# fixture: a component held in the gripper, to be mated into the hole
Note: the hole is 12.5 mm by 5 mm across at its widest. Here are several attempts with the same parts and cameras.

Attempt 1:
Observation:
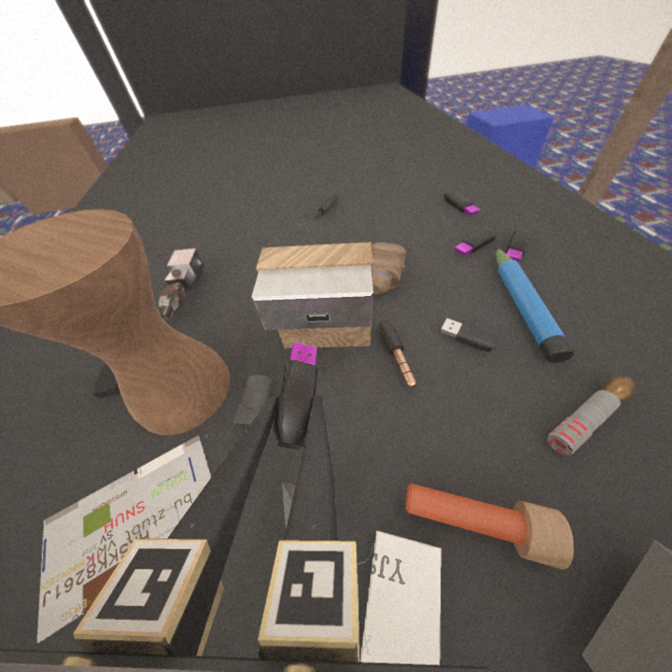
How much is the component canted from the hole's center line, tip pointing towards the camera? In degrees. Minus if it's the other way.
-1

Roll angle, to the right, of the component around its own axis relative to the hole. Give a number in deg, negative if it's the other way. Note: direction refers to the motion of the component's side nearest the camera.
+26

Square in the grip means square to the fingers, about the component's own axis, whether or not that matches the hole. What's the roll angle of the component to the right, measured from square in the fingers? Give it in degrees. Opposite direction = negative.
+26

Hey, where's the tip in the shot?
(304, 346)

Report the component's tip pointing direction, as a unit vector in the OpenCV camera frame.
[0.04, -0.76, 0.65]

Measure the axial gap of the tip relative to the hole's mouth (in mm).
21.2

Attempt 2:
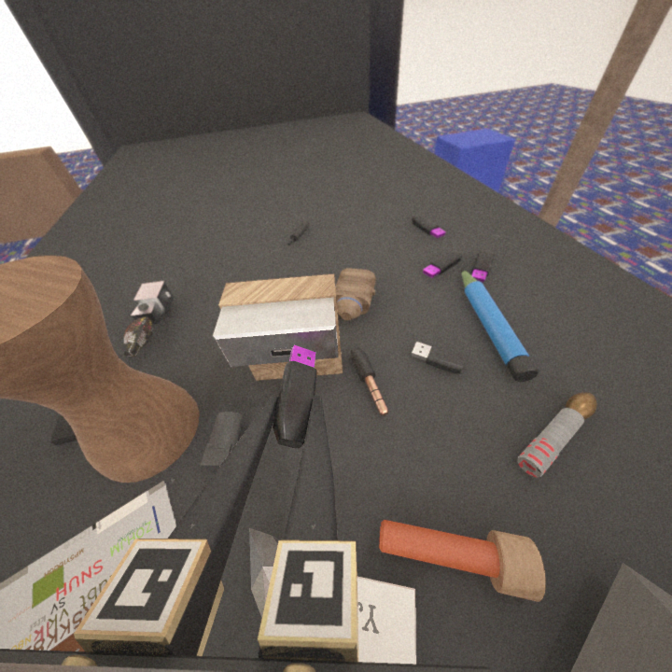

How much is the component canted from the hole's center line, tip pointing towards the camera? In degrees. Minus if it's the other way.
-4

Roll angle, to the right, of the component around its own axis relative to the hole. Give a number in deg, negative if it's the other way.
+30

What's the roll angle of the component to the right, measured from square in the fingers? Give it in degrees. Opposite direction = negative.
+30

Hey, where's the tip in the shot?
(303, 351)

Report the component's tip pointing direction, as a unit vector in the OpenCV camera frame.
[0.02, -0.68, 0.73]

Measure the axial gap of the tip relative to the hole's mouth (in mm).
6.7

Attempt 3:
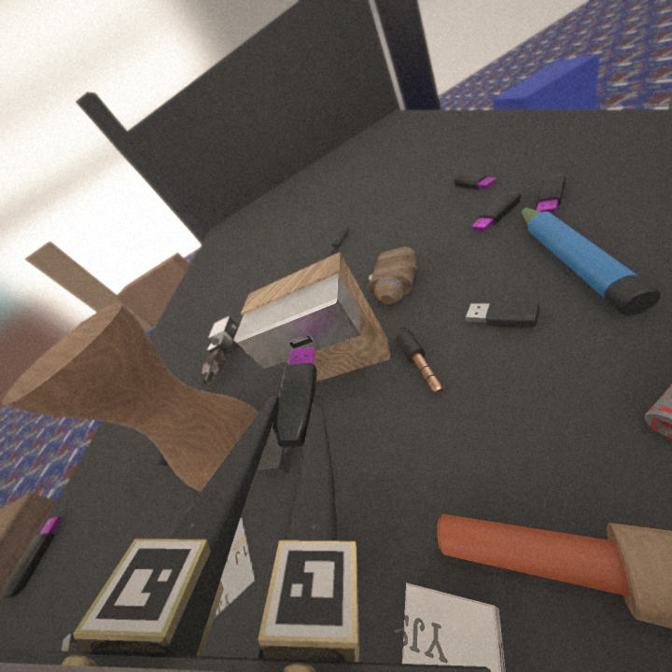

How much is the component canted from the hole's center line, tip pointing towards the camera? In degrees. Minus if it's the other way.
0

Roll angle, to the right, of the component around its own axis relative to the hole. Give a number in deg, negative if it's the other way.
+17

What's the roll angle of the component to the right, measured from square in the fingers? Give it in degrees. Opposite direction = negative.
-7

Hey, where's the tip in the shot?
(303, 351)

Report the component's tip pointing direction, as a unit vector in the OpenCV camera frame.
[0.02, -0.68, 0.73]

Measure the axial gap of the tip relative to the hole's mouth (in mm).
7.3

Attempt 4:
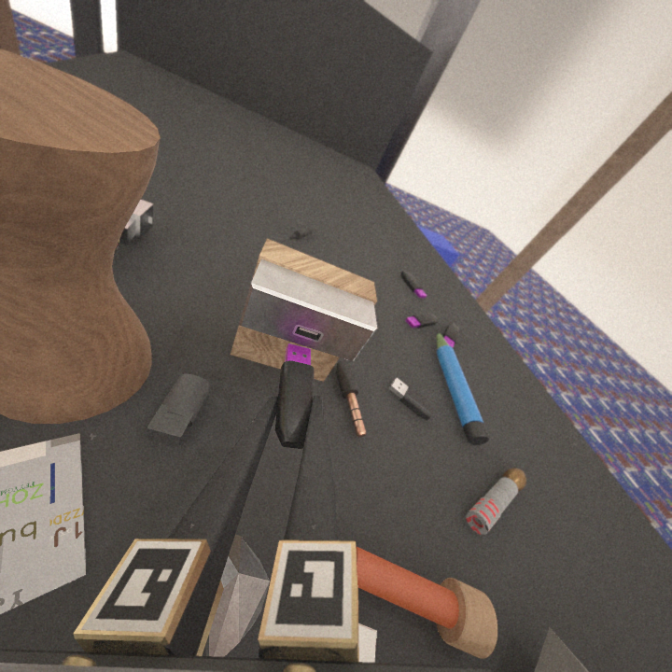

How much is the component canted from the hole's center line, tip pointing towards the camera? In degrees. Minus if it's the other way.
+5

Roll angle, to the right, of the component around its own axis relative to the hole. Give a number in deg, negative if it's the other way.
+1

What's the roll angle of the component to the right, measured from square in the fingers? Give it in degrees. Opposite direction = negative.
+29

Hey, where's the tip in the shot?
(298, 348)

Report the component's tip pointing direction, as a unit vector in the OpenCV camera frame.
[-0.06, -0.73, 0.68]

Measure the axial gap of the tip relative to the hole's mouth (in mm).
2.9

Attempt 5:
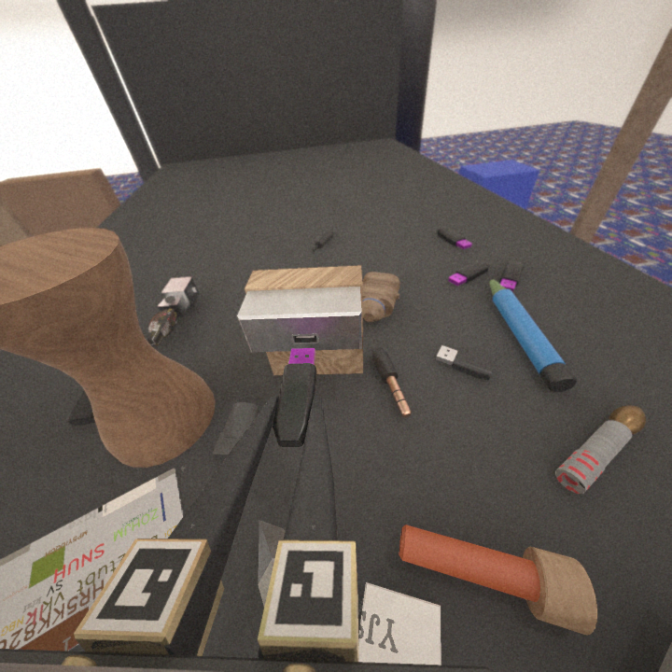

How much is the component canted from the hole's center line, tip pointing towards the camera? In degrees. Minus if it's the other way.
0

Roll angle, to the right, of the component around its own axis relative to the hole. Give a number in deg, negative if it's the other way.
0

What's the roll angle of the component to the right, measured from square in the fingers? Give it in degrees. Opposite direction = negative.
0

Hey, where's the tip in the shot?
(303, 351)

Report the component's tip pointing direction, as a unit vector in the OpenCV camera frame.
[0.02, -0.68, 0.73]

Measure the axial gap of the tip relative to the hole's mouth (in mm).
8.8

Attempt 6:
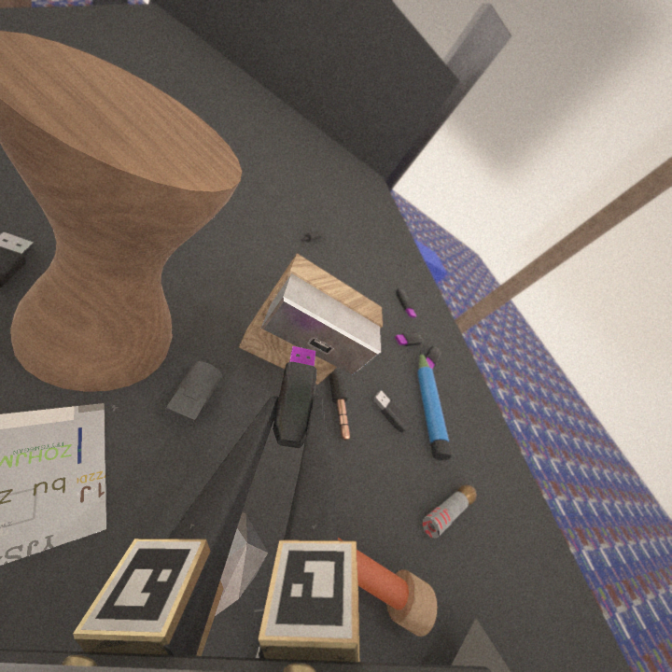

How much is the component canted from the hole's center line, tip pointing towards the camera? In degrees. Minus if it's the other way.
0

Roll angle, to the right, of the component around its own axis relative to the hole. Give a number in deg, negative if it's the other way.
-18

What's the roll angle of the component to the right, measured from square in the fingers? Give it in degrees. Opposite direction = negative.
+20

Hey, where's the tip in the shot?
(303, 351)

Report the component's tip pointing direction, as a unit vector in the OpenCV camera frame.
[0.02, -0.68, 0.73]

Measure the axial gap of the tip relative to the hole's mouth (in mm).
12.7

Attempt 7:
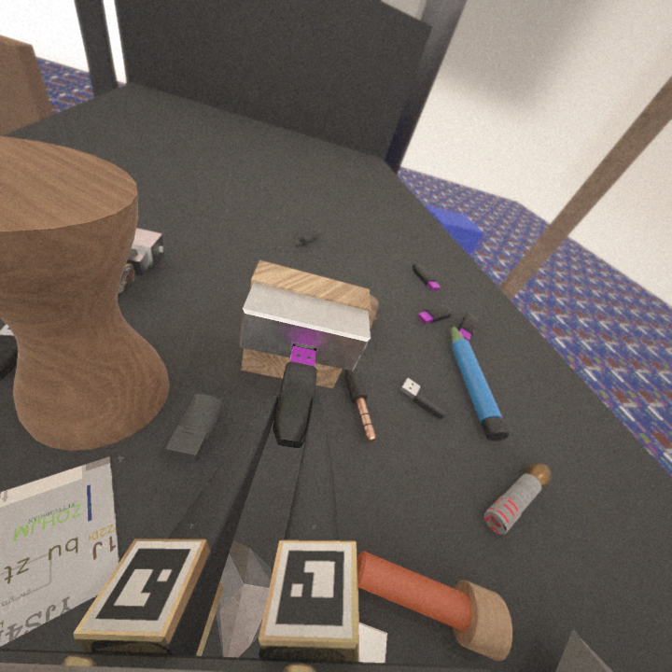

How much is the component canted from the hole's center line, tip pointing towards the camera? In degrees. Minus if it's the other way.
0

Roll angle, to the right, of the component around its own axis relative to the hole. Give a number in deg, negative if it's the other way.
0

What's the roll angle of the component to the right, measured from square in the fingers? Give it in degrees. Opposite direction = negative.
+20

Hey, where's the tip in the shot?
(303, 350)

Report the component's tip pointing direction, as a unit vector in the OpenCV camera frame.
[0.03, -0.68, 0.73]

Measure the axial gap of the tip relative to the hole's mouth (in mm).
1.3
